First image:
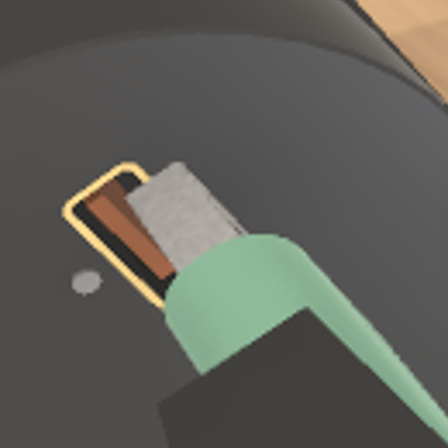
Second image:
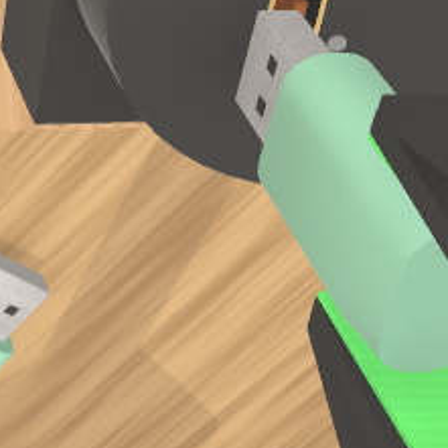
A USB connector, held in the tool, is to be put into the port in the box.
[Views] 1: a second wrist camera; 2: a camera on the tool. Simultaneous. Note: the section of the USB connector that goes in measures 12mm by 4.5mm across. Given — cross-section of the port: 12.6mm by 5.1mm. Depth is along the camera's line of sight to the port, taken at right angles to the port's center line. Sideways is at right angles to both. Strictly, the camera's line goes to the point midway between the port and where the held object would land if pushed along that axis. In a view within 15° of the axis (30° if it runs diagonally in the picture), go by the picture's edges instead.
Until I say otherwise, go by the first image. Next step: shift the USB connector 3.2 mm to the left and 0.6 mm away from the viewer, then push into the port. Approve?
Yes. It's already straight, so go ahead.
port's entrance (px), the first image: (147, 236)
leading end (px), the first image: (196, 226)
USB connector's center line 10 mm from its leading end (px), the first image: (259, 310)
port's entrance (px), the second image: (287, 43)
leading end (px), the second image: (266, 55)
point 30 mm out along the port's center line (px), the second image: (430, 224)
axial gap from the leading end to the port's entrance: 2.1 mm
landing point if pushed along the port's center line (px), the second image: (258, 45)
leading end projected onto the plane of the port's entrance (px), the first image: (184, 209)

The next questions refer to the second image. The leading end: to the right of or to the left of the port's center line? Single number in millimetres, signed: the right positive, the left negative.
-2.6
